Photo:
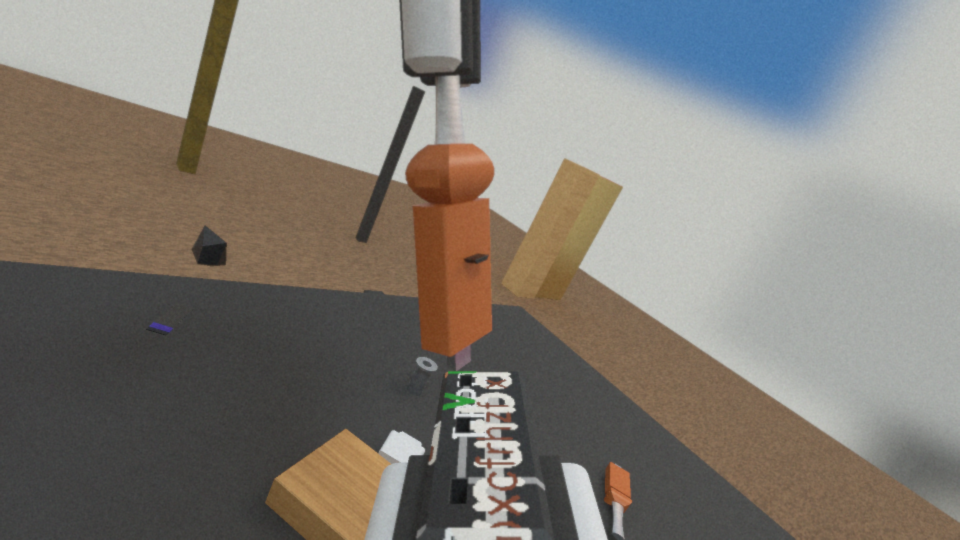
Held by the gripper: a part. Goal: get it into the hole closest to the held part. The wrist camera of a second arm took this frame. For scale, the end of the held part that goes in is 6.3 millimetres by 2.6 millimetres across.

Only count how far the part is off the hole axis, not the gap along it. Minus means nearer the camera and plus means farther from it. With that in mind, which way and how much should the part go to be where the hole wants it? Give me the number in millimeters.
+2 mm

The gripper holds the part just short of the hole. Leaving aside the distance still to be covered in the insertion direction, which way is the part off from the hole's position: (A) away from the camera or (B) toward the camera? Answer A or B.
B

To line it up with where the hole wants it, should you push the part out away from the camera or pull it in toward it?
Push out

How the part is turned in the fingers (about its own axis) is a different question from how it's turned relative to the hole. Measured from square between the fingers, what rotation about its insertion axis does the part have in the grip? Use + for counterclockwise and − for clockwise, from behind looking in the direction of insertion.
-26°

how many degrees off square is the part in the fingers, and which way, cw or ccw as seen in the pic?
26° cw

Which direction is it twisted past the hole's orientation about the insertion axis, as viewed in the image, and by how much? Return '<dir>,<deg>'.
clockwise,33

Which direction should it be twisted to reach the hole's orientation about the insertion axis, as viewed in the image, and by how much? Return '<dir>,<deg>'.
counterclockwise,33
